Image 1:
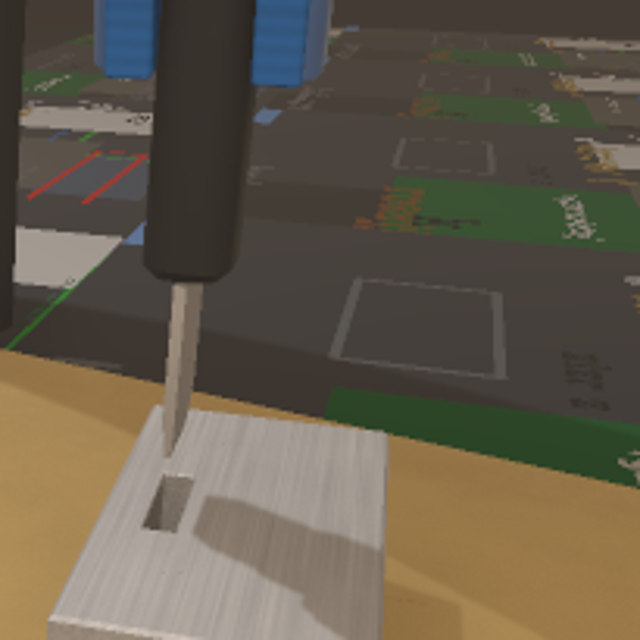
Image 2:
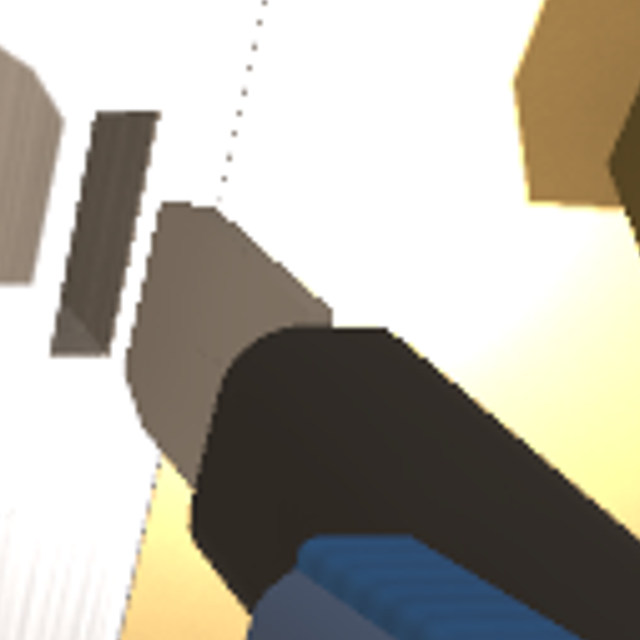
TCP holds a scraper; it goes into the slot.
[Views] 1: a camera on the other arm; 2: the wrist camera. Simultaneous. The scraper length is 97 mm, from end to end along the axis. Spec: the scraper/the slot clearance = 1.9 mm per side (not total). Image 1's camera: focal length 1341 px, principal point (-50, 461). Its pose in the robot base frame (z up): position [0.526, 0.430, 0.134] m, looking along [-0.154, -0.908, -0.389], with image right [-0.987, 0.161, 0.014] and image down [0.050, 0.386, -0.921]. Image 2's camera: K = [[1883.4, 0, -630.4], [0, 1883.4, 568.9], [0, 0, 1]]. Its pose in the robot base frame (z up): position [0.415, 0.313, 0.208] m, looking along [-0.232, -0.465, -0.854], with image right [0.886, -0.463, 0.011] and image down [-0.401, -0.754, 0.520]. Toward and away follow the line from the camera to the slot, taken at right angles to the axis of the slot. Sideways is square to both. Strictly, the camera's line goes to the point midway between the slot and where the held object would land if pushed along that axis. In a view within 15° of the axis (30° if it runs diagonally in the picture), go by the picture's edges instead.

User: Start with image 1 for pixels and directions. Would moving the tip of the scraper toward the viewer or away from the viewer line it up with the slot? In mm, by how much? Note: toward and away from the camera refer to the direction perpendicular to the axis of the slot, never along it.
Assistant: 0 mm
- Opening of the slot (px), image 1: (169, 501)
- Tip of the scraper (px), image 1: (175, 440)
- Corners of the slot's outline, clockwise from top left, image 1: (164, 472), (195, 476), (175, 532), (141, 527)
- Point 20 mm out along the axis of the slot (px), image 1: (178, 397)
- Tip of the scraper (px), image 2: (145, 287)
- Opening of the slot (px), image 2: (102, 238)
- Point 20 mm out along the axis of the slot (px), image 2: (179, 321)
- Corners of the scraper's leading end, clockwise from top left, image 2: (159, 200), (170, 200), (133, 369), (122, 369)
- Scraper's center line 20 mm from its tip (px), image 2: (231, 377)
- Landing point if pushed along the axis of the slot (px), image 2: (102, 240)
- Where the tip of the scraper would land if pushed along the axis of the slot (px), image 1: (170, 500)
